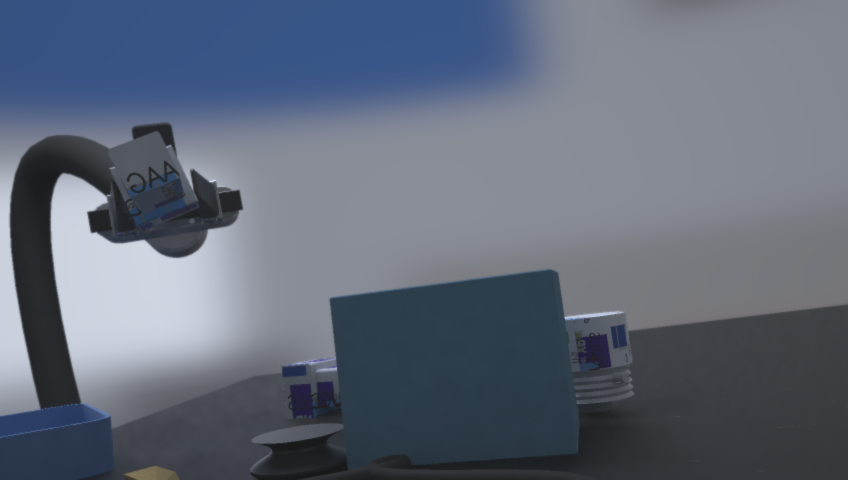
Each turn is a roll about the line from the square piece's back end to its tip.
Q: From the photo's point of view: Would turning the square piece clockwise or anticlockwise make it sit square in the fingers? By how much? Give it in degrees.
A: 15° clockwise

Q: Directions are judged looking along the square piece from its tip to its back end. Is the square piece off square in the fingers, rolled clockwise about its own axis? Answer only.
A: no
